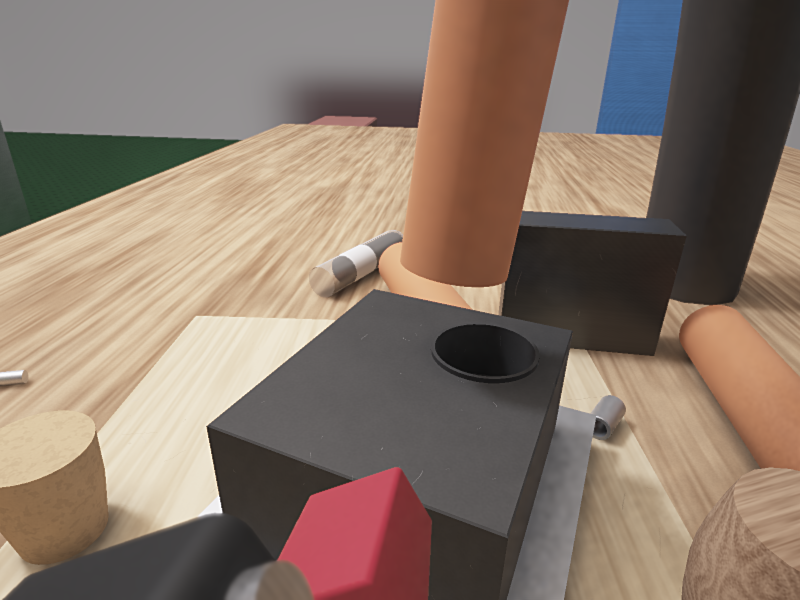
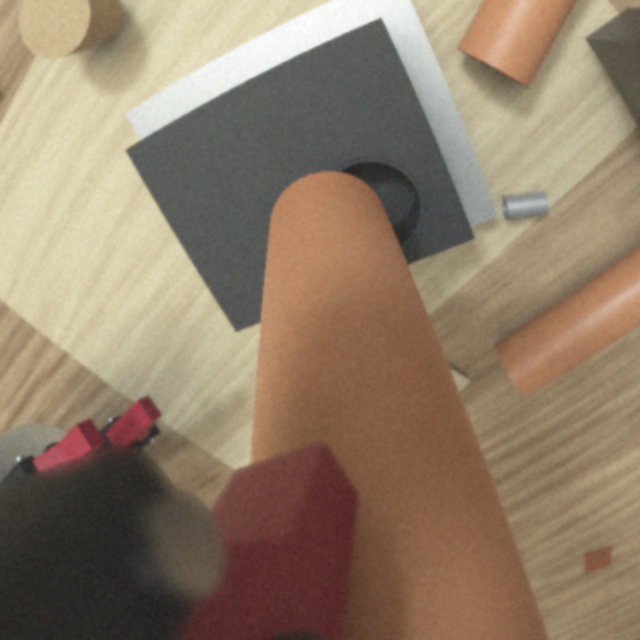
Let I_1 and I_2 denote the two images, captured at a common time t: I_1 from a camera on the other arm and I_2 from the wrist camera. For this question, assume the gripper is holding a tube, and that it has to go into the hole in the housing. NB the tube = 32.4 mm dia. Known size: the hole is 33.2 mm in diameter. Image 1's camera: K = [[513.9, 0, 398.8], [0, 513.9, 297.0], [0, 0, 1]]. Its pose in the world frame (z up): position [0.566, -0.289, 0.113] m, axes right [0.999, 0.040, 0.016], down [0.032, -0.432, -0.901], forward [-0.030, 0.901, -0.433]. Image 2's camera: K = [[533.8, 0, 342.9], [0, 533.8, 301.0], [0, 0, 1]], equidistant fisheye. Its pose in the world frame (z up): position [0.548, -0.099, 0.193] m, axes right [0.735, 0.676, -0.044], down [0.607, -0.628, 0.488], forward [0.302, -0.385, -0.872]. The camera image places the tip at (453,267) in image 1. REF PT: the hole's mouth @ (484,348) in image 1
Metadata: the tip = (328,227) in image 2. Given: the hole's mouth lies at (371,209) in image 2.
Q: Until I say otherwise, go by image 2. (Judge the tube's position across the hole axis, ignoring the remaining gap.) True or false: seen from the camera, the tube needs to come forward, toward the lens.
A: False

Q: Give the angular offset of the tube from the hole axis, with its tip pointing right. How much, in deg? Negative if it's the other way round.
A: -7

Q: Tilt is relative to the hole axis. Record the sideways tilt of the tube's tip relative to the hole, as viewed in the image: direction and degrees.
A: Left, 7°

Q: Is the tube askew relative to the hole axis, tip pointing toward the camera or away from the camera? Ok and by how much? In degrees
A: Toward, 1°

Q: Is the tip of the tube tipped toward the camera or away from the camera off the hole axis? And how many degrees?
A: Toward, 1°
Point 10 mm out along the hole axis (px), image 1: (487,321)
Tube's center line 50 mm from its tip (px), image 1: (485,88)
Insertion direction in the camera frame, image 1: [-0.02, 0.90, 0.43]
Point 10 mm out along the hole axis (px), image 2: (371,220)
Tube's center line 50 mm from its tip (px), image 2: (343,325)
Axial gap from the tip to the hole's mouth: 30 mm
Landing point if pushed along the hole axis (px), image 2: (334,194)
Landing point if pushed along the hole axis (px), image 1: (447,353)
